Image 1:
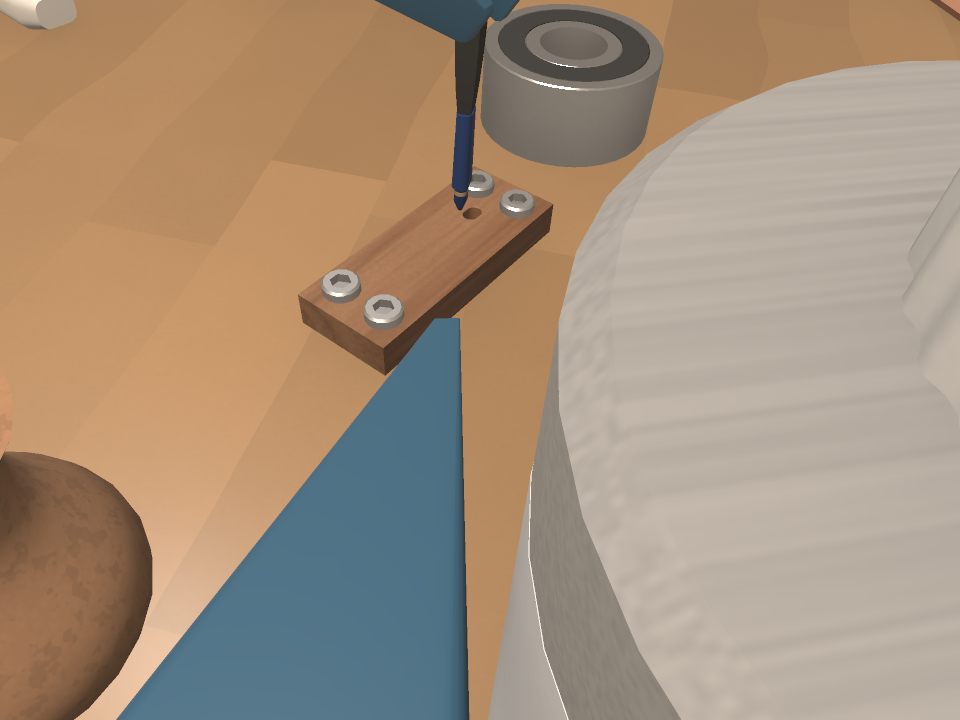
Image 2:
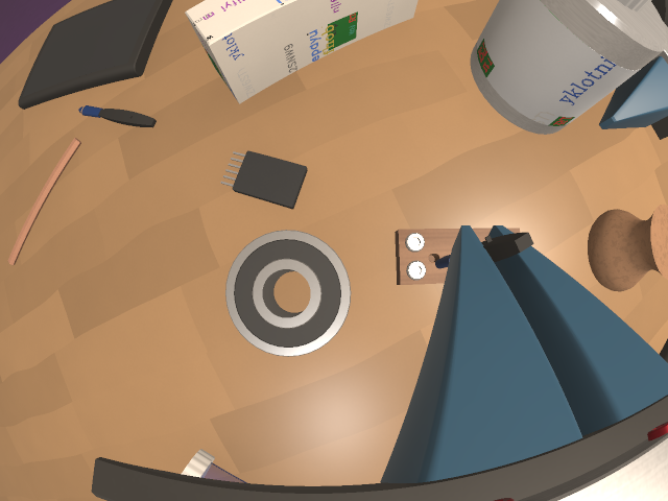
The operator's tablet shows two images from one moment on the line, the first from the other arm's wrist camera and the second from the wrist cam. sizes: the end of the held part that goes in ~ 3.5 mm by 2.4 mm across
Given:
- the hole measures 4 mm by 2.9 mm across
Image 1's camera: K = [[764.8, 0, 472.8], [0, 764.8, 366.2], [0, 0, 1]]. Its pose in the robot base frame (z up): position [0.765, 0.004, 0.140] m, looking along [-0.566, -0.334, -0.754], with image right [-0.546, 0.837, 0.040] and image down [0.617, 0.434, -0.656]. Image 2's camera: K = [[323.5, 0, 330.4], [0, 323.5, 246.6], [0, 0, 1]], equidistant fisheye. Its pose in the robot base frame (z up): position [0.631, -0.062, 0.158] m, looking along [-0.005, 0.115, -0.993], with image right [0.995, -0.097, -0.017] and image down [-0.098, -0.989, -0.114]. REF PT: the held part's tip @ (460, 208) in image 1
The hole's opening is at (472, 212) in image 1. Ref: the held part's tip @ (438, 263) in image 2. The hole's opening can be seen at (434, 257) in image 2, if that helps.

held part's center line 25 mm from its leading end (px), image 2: (462, 257)
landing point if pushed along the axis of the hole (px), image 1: (460, 211)
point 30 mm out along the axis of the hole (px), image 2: (467, 248)
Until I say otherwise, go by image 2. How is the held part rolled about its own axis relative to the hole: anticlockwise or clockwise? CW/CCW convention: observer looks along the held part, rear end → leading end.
anticlockwise
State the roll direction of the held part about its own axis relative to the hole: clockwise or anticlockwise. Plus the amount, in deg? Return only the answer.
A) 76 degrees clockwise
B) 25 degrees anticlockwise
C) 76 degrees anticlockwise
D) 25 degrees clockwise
B
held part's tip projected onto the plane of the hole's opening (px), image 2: (437, 263)
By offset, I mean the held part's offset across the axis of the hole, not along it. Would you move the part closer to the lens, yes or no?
Yes
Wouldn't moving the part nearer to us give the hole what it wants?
Yes
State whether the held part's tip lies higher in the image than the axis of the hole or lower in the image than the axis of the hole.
lower
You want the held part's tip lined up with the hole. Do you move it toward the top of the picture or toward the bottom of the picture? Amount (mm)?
2.2 mm up
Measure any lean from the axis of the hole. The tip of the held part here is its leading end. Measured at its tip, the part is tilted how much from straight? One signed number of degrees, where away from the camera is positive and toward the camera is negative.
+3°
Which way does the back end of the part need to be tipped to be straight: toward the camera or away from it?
The back end needs to be tipped away from the camera.
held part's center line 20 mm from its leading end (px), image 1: (466, 109)
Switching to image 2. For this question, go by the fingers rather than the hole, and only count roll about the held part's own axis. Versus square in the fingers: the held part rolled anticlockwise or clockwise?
anticlockwise
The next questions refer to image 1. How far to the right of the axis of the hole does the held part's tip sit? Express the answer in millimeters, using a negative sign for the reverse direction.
-2.3
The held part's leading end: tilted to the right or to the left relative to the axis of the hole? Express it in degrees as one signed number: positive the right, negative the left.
-1
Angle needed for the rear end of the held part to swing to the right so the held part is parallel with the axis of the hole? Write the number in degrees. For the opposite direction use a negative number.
-1
